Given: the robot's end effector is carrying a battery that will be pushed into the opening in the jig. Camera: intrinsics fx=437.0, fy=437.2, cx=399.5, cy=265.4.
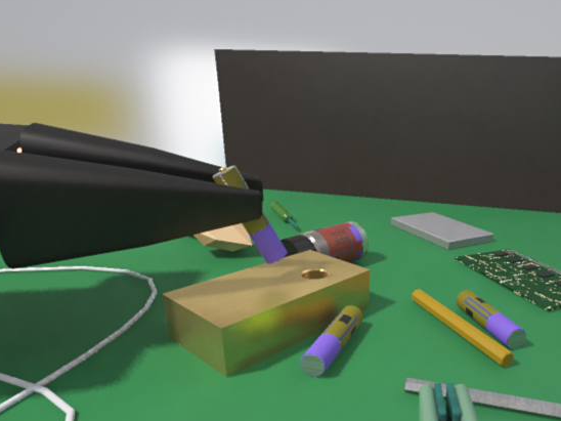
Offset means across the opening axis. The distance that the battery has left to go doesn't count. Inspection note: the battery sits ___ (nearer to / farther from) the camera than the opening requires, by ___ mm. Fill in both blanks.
Nearer to, 2.8 mm
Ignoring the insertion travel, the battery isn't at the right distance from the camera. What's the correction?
Move it farther from the camera.
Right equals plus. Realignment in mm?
16.9 mm
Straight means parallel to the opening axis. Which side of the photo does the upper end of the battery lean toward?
The left.
